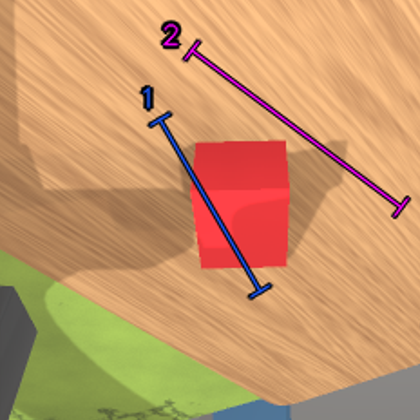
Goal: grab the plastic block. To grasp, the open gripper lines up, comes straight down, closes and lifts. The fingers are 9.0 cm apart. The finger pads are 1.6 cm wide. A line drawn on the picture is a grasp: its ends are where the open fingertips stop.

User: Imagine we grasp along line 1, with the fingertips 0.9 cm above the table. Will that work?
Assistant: Yes
